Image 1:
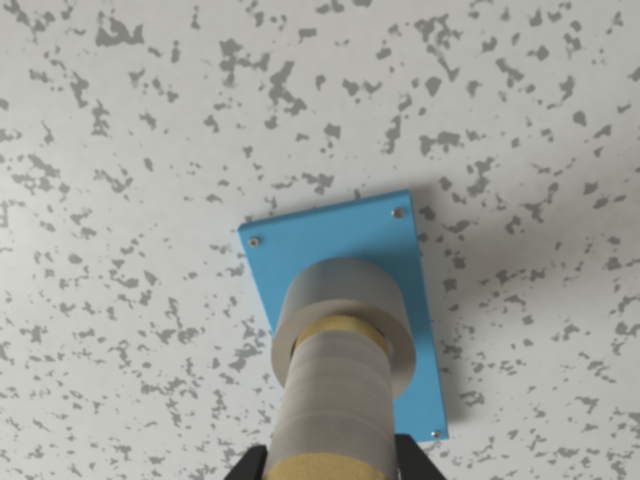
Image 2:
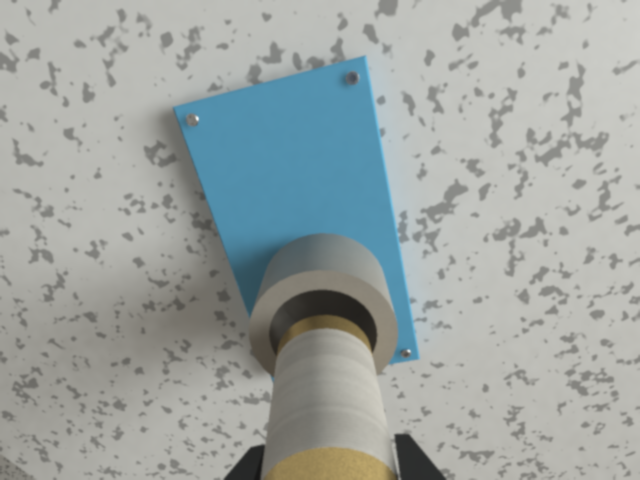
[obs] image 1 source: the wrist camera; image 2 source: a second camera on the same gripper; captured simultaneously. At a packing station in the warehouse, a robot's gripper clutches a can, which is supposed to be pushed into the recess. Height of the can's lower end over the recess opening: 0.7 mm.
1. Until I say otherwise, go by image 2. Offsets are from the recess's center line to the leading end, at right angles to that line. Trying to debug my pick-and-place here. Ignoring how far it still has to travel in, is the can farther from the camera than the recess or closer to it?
Farther
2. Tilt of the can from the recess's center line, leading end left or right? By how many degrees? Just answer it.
Left, 2°
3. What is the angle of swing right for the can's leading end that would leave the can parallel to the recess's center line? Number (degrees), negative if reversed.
2
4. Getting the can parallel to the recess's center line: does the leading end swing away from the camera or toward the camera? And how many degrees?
Toward, 1°
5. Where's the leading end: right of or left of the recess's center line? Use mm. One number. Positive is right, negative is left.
0.5
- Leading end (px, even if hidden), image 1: (341, 350)
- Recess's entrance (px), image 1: (342, 361)
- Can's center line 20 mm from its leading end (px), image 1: (337, 397)
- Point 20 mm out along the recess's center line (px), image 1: (341, 409)
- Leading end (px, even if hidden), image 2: (324, 350)
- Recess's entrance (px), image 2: (322, 336)
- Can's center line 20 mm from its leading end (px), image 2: (325, 396)
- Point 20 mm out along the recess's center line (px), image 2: (321, 381)
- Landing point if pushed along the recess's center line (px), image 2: (324, 349)
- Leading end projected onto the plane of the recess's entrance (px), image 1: (341, 349)
